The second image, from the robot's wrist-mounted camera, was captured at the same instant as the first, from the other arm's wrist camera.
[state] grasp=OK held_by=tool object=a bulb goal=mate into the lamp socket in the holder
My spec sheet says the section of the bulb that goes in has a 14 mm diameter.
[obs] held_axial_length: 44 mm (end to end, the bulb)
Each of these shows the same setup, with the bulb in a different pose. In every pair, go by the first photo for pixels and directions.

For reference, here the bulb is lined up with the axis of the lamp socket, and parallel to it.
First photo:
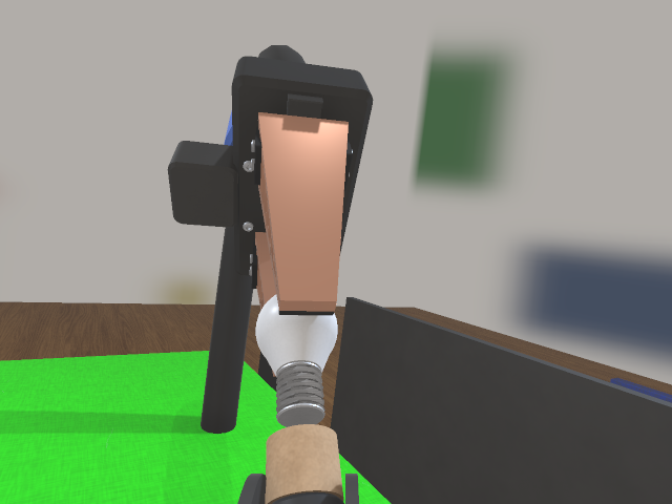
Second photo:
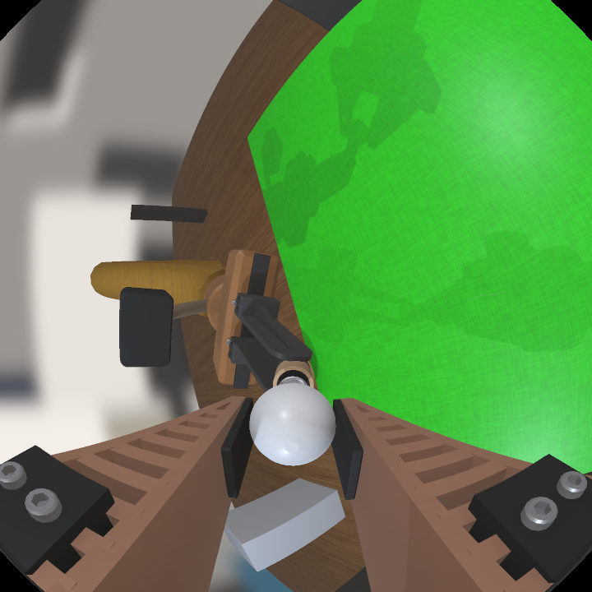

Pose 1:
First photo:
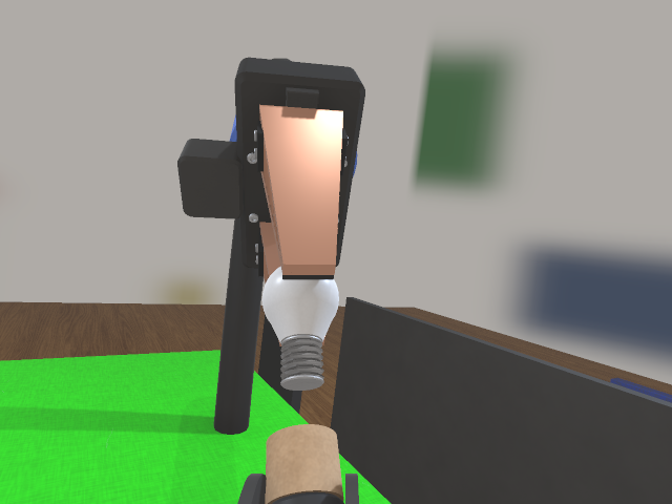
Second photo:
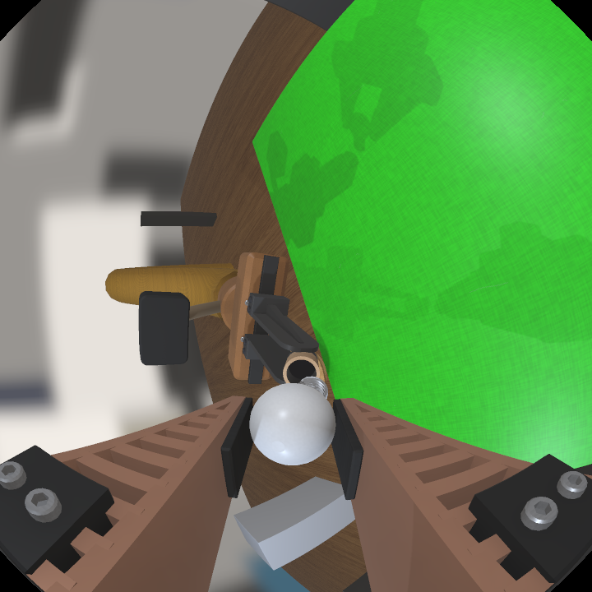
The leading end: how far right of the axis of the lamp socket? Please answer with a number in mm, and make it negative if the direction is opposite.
+0.9

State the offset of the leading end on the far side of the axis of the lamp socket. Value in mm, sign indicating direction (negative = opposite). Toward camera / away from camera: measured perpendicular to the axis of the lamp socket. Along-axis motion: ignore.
+5.6
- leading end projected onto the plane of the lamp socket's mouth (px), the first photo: (305, 449)
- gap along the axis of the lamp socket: 19.5 mm

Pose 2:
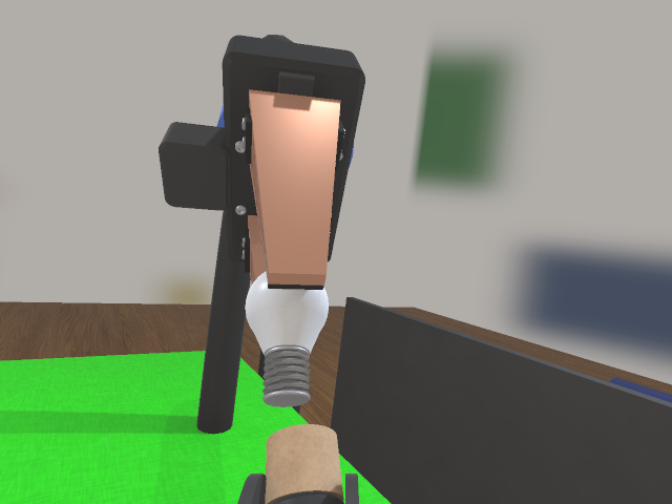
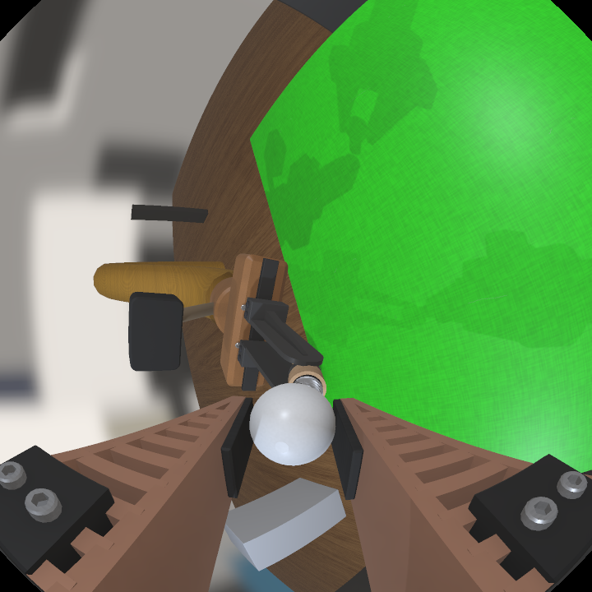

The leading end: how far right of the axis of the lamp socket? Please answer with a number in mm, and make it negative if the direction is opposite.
-3.9

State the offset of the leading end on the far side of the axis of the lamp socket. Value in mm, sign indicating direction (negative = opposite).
-0.7
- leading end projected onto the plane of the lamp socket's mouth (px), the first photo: (287, 440)
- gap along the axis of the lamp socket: 11.2 mm

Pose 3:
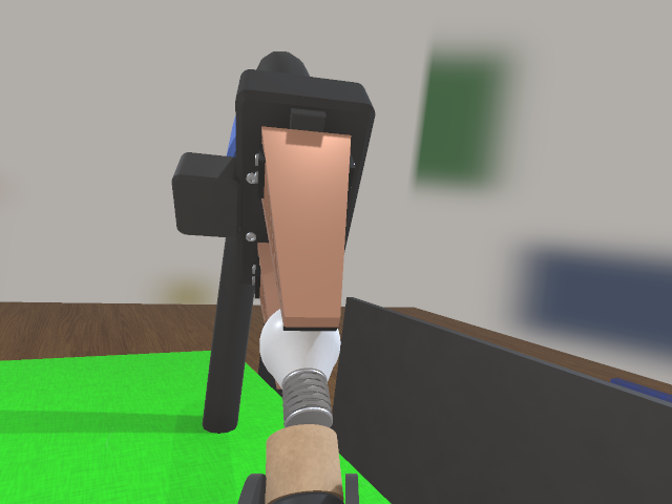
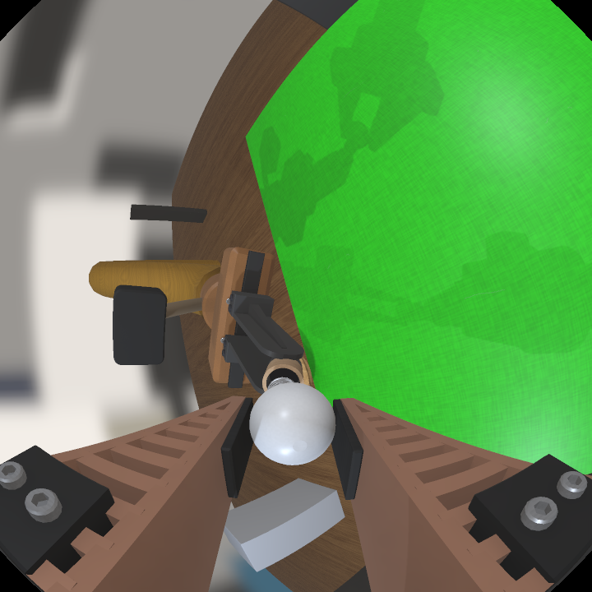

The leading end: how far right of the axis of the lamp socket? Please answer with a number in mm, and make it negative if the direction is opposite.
+2.1

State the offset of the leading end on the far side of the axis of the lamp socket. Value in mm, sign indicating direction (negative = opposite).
+0.2
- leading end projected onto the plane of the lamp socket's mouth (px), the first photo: (309, 440)
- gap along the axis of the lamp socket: 4.0 mm

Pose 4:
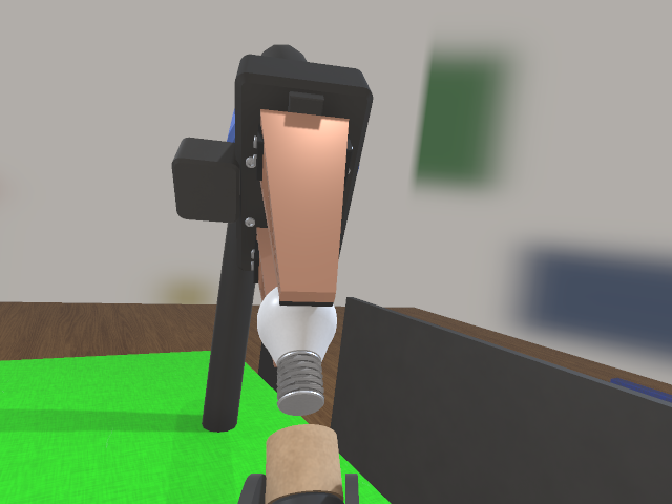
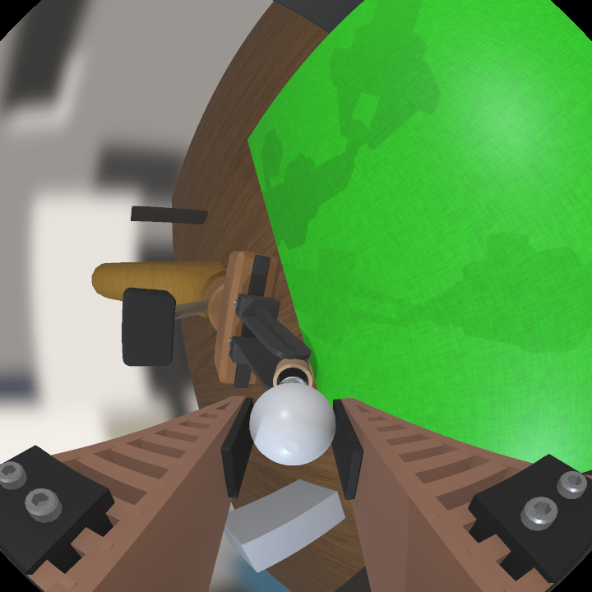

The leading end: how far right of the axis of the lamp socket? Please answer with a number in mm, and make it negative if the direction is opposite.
+0.2

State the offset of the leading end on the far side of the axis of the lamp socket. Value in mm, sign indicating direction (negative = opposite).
+0.3
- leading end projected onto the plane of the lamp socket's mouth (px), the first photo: (302, 441)
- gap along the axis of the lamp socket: 10.1 mm

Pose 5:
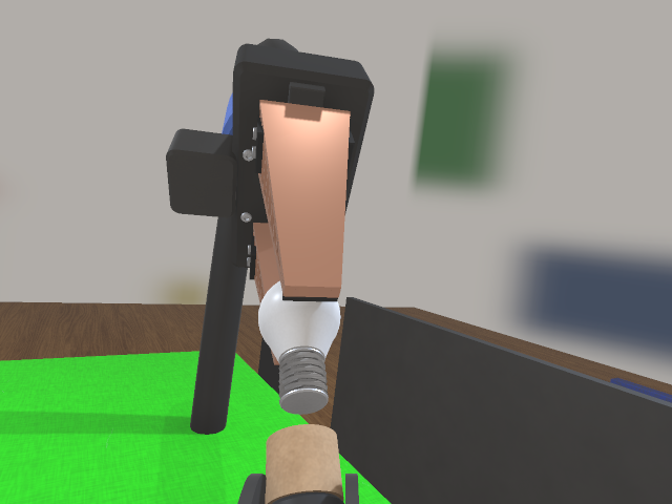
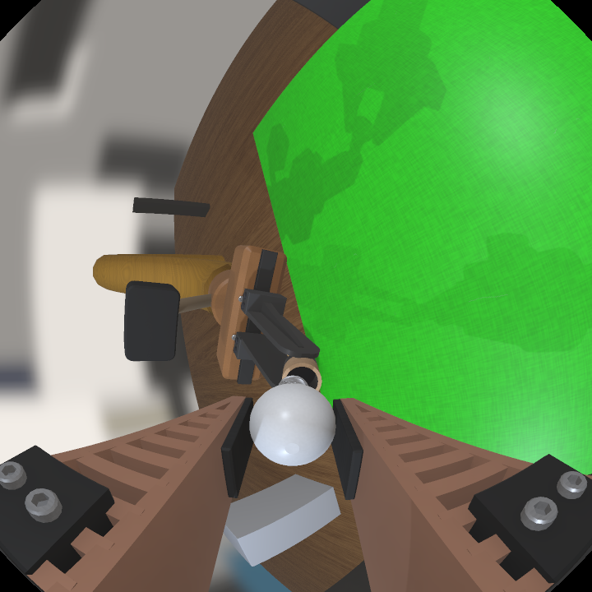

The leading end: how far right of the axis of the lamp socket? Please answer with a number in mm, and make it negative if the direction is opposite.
+1.1

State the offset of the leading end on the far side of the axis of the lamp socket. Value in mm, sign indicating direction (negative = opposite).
-3.8
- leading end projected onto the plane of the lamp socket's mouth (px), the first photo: (305, 434)
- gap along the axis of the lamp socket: 8.4 mm
